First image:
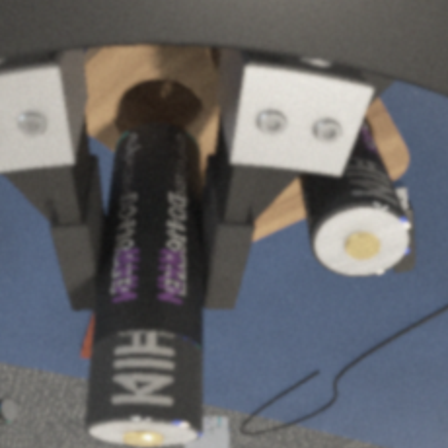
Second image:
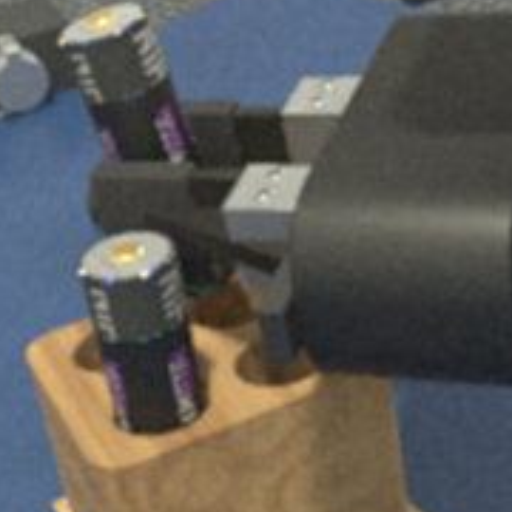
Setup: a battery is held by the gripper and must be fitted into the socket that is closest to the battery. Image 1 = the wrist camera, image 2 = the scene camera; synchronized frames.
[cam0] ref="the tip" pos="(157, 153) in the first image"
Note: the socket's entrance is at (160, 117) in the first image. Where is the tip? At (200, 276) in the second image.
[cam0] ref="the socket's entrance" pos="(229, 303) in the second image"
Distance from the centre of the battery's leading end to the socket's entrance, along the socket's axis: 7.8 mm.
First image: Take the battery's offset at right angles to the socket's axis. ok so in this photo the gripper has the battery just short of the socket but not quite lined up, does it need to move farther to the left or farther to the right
farther to the left
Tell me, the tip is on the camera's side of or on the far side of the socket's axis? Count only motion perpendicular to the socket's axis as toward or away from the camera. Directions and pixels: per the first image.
far side
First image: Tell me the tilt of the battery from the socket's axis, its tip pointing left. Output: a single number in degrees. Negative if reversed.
4
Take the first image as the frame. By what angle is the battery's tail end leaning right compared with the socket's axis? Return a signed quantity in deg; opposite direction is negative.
4
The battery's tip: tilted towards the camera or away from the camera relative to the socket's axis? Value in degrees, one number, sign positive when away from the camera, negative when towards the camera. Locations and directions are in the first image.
-8
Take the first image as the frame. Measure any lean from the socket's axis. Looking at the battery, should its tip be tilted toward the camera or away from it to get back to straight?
away
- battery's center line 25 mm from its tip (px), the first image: (153, 228)
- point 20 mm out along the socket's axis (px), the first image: (152, 159)
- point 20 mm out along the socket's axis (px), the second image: (215, 234)
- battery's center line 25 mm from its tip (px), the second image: (167, 191)
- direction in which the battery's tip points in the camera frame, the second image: [0.28, 0.84, 0.46]
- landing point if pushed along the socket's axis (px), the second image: (205, 302)
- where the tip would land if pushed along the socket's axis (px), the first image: (160, 137)
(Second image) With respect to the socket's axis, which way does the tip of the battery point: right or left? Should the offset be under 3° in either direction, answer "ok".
right
